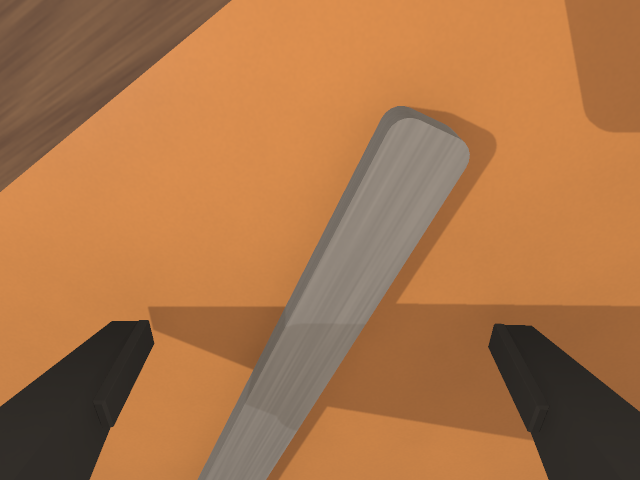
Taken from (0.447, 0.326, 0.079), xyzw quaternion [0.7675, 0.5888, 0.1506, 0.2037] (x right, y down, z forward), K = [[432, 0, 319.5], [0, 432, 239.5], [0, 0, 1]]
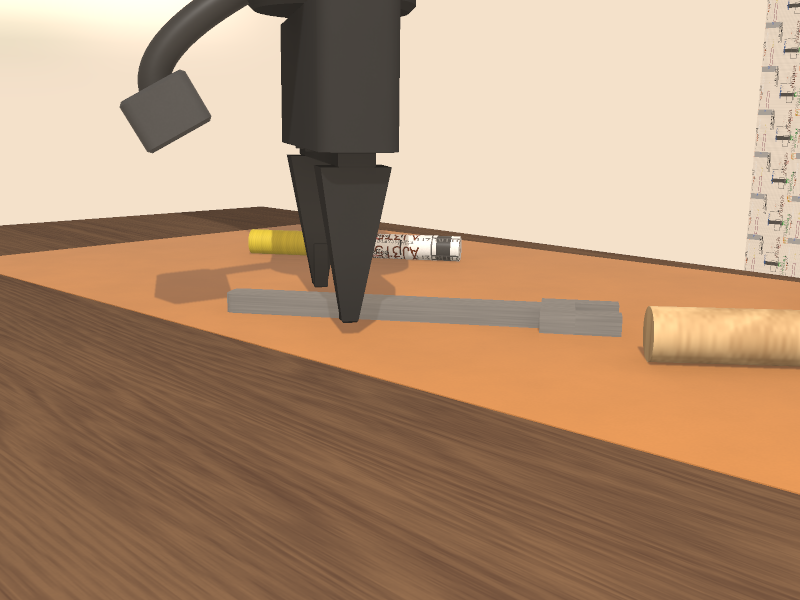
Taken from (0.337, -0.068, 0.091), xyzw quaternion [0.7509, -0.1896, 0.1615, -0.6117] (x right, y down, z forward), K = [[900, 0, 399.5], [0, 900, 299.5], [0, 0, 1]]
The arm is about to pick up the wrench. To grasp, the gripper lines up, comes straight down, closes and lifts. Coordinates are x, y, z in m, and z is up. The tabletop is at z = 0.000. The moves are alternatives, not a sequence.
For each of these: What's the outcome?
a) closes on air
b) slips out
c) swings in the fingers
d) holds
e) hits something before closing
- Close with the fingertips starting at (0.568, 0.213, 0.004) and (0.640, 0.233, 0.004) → c
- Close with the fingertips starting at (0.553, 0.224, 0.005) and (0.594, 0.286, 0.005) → d
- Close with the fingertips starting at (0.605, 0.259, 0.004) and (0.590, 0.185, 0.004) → e
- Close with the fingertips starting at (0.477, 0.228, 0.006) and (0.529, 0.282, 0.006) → e
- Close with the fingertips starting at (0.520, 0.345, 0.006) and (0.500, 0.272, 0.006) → c
